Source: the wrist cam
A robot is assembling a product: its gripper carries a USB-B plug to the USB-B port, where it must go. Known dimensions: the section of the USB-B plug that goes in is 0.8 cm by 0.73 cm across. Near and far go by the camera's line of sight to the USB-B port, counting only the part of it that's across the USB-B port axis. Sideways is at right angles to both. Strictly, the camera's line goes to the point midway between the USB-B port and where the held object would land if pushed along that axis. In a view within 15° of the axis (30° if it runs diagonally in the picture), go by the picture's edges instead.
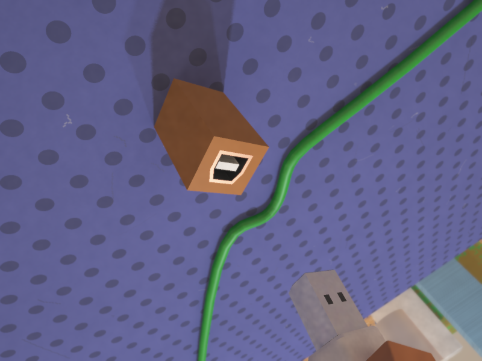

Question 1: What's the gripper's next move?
Tilt the USB-B plug's back end 6° to the right and 5° toward the viewer, pivoting on its tip. Turn it 3° clockwise, as seen from its back end. Move the USB-B plug 0.7 mm to the left. Then push it straight in.
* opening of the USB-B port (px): (228, 168)
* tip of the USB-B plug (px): (308, 280)
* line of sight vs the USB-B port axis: 47°
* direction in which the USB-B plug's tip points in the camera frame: [-0.36, -0.73, 0.58]
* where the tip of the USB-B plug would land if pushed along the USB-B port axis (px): (231, 167)
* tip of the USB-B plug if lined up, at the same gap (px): (305, 282)
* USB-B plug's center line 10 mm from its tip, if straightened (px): (339, 326)
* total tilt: 8°
